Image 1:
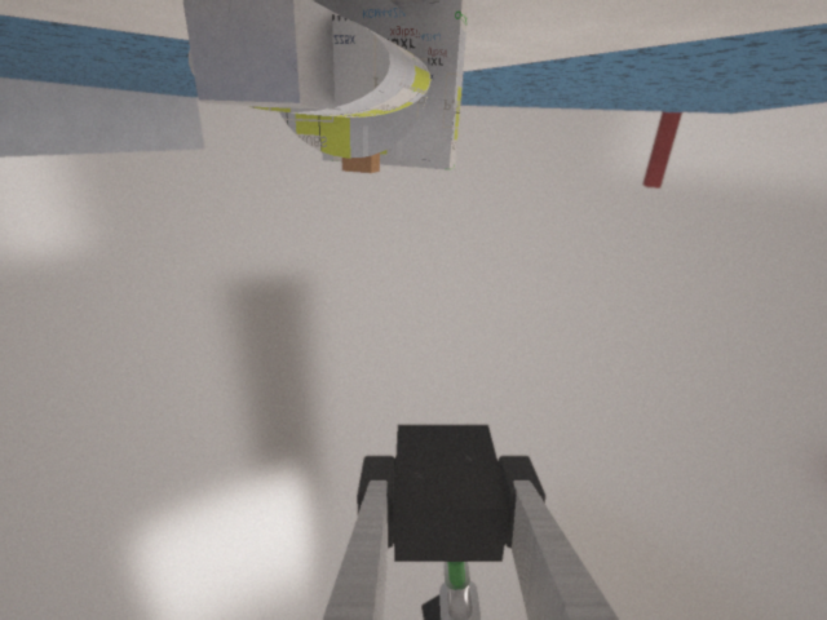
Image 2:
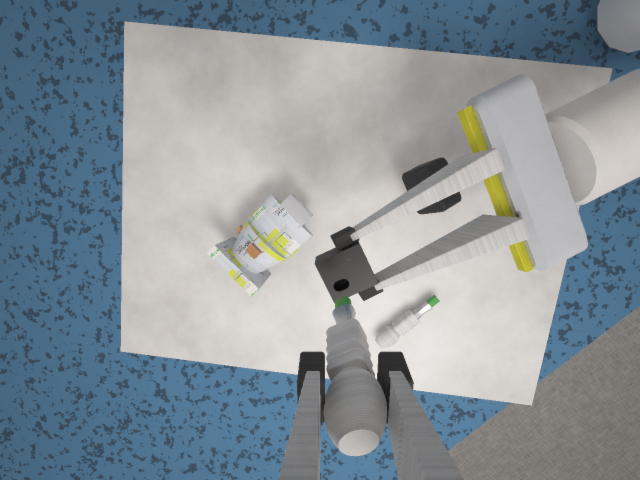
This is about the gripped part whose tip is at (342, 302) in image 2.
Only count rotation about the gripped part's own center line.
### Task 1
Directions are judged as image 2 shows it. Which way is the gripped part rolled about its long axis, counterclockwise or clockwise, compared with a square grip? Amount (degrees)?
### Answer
26 degrees counterclockwise
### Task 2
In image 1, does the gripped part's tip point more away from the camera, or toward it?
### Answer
Toward
